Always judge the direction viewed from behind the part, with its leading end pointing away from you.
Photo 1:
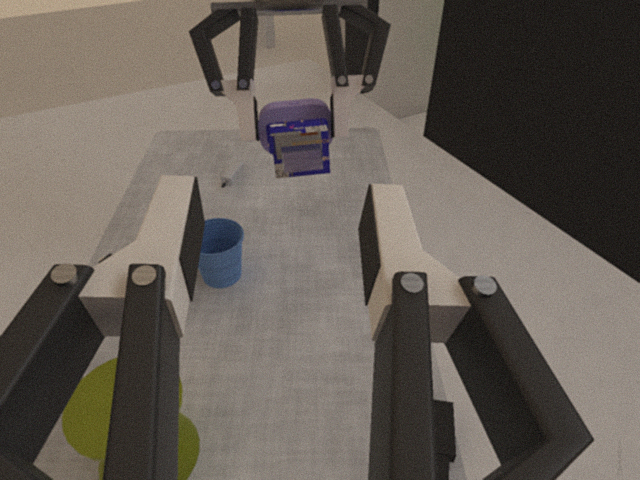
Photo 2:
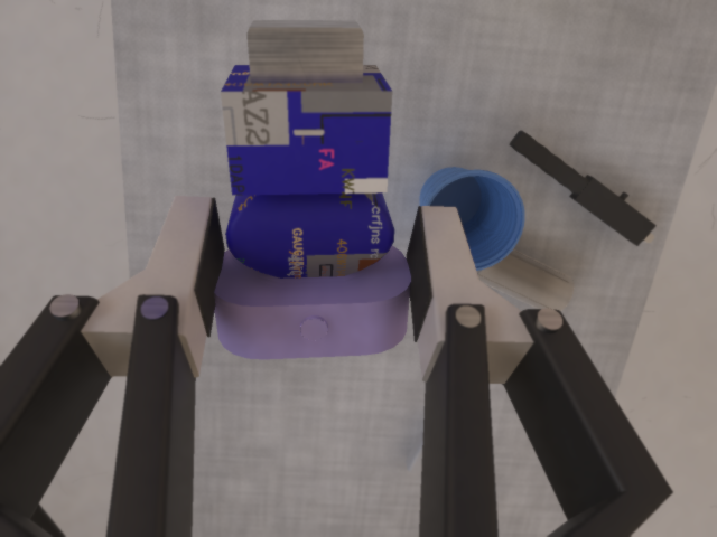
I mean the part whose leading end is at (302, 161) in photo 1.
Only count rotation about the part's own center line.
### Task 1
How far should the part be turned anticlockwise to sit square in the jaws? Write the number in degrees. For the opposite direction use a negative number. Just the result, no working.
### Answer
3

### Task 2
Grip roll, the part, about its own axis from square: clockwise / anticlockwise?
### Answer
clockwise

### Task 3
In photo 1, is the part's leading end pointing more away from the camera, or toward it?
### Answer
toward
